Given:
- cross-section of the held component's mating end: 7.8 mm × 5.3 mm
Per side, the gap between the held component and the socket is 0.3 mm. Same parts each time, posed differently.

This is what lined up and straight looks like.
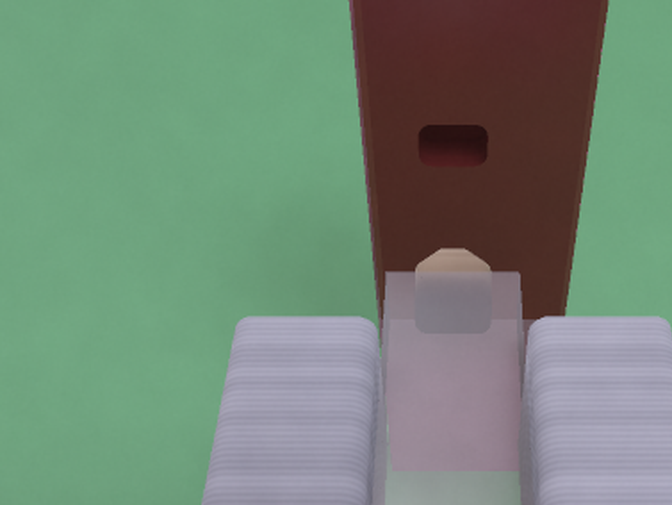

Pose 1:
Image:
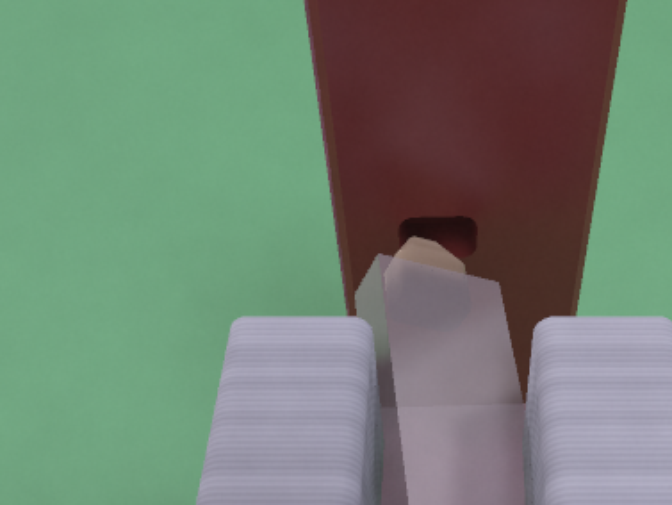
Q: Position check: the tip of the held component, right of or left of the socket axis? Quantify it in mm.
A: 1.8 mm left
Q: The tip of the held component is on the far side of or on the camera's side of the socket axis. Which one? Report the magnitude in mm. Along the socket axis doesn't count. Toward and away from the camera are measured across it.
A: 0.1 mm to the camera's side
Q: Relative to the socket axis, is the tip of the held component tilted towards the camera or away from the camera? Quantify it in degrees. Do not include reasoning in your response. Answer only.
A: 4 deg towards
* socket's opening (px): [438, 238]
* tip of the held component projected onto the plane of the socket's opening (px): [420, 237]

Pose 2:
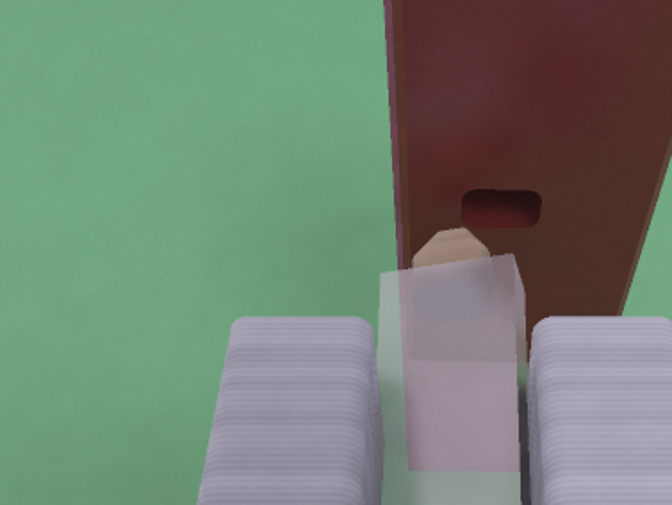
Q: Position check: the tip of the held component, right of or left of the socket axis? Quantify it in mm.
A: 4.9 mm left
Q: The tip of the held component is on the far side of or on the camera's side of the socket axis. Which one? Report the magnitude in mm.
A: 0.6 mm to the far side
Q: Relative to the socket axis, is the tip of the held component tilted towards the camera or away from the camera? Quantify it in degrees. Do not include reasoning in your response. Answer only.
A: 2 deg towards
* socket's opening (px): [501, 209]
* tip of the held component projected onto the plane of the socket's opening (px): [453, 213]

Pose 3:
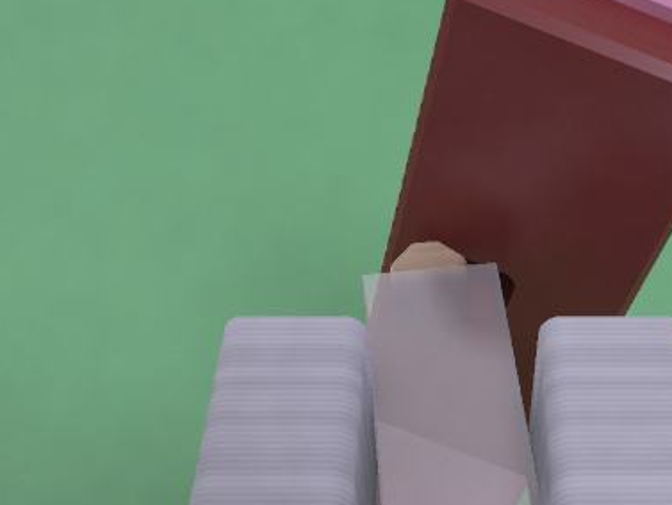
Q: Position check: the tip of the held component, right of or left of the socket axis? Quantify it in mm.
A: 6.3 mm left
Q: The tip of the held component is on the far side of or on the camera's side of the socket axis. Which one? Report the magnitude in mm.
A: 2.6 mm to the camera's side
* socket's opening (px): [475, 284]
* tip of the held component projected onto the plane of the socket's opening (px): [429, 243]
